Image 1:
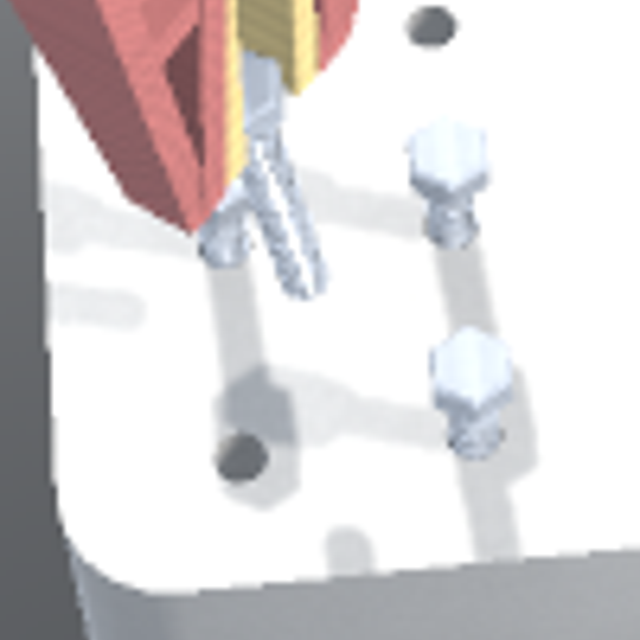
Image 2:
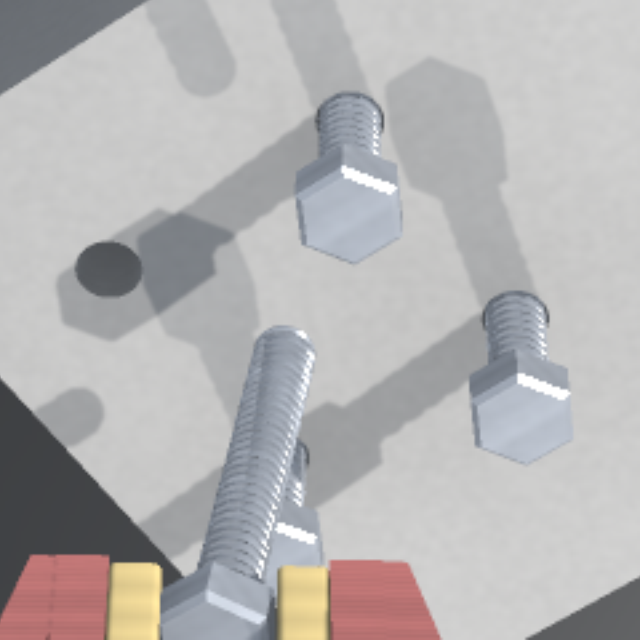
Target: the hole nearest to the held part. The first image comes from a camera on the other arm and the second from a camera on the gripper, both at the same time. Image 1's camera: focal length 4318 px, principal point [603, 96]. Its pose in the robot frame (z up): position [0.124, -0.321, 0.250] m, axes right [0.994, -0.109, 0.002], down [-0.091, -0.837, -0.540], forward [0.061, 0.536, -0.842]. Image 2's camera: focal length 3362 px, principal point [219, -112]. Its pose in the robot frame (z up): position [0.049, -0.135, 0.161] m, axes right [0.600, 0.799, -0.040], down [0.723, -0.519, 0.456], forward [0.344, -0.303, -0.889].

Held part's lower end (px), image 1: [305, 279]
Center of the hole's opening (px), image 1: [240, 457]
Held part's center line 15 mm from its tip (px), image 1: [261, 158]
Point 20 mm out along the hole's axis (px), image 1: [215, 288]
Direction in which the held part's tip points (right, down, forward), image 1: [0.10, 0.49, 0.87]
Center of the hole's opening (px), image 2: [108, 269]
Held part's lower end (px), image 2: [285, 350]
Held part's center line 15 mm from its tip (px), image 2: [241, 531]
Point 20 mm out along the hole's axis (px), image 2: [77, 522]
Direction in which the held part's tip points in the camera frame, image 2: [0.15, -0.40, 0.91]
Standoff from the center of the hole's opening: 7.4 mm
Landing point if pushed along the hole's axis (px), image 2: [289, 263]
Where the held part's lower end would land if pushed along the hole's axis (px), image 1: [312, 340]
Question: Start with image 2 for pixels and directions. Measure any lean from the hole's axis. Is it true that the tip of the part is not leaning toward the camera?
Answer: Yes
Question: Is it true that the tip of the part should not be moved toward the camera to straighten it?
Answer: No
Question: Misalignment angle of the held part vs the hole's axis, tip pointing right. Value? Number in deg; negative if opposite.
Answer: +6
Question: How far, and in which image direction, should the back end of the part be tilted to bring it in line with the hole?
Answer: 6° to the right
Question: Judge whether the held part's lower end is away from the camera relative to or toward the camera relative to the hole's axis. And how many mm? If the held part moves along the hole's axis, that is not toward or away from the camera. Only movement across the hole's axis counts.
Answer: 1.2 mm toward
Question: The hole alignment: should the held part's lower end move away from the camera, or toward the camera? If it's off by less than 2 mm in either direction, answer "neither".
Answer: neither
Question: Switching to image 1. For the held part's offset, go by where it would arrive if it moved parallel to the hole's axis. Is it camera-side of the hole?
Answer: No.
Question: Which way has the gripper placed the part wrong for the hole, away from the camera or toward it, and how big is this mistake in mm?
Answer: Away from the camera, 7.3 mm.
